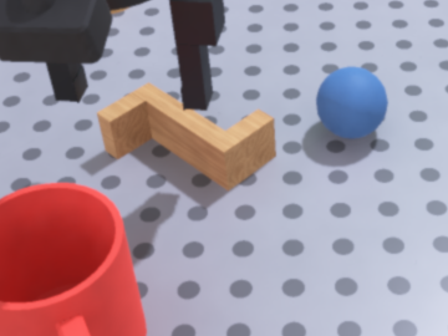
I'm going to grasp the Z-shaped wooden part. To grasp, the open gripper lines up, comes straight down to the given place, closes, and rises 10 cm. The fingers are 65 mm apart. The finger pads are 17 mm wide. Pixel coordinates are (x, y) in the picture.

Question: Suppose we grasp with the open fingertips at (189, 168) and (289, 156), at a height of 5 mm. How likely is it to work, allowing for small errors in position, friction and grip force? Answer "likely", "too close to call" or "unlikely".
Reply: too close to call
